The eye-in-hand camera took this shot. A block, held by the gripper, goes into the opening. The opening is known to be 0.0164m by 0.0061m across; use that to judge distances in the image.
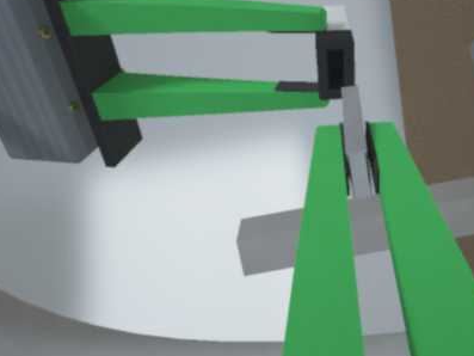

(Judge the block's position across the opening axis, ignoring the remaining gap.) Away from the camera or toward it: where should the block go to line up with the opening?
Toward it
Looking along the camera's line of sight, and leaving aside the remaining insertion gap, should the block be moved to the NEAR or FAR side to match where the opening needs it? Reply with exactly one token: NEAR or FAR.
NEAR
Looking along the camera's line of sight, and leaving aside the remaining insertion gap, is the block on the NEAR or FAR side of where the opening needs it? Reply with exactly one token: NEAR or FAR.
FAR
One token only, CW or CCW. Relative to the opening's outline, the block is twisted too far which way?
CCW
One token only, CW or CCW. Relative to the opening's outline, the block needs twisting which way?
CW
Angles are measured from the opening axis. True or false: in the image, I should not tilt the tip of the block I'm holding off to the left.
False
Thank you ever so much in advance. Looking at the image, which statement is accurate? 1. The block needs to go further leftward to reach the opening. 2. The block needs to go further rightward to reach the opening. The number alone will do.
1
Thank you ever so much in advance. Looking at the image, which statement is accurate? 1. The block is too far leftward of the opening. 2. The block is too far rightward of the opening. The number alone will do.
2
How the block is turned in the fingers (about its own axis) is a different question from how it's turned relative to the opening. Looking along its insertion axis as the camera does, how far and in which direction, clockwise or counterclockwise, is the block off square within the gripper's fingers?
It's 6° counterclockwise off square in the fingers.
